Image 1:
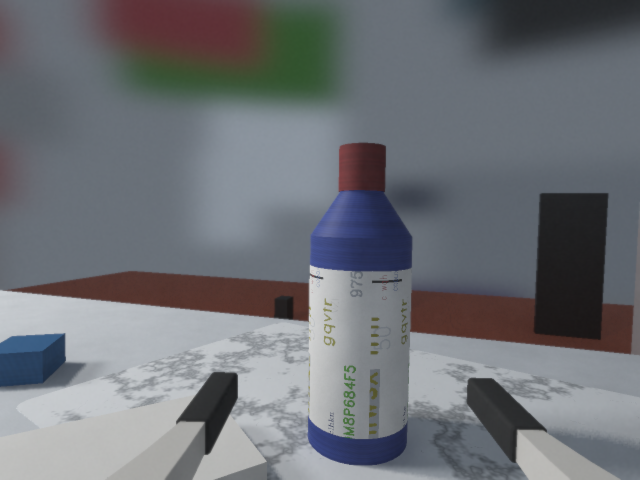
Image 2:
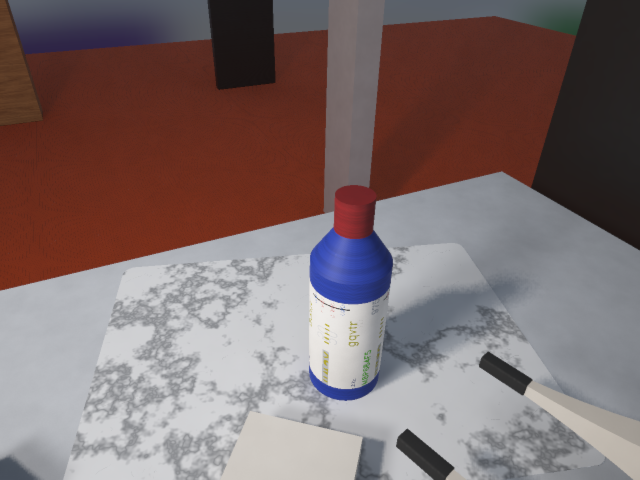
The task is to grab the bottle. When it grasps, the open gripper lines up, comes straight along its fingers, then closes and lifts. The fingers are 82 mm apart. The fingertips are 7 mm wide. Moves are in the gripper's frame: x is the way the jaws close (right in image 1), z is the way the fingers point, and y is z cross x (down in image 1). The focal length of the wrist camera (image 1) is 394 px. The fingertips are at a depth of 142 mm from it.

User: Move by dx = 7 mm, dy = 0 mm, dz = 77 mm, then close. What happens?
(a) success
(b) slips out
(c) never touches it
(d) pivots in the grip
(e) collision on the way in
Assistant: b

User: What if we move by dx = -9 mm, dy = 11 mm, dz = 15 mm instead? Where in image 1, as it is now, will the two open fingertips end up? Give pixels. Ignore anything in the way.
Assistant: (223, 395) and (429, 400)

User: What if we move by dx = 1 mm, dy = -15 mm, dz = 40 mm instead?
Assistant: (260, 318) and (438, 321)

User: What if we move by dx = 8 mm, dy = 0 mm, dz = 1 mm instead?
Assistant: (261, 385) and (488, 390)
